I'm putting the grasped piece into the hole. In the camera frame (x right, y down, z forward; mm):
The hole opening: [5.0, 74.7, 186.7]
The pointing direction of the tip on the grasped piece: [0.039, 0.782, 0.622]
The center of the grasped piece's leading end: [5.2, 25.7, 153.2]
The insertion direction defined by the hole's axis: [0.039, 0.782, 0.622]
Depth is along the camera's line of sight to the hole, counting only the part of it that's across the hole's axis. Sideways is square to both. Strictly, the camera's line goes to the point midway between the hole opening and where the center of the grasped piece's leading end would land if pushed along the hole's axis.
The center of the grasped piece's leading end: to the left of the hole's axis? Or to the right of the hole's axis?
right

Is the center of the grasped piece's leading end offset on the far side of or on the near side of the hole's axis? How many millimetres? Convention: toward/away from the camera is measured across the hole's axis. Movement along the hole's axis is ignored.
far side, 4 mm

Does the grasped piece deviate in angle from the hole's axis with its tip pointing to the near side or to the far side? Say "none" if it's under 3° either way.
none
